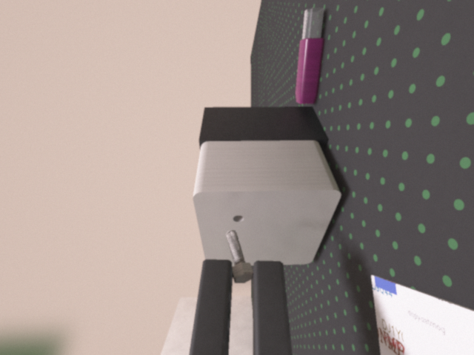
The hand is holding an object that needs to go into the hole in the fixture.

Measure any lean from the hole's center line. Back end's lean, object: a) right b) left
a

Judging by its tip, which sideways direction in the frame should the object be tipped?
Right

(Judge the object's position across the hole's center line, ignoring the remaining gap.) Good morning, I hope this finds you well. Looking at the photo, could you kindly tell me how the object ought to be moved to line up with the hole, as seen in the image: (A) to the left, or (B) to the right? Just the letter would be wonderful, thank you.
B

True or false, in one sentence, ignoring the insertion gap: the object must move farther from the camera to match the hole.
True, it must move farther from the camera.

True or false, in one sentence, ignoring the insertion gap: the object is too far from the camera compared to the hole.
False, it is not too far from the camera.
